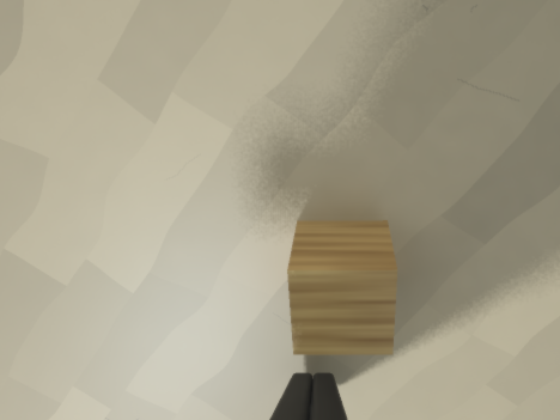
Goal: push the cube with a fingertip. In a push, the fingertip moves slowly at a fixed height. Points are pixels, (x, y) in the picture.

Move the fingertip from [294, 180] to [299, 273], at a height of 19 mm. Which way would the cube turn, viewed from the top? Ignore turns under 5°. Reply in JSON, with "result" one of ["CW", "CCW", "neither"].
{"result": "CCW"}
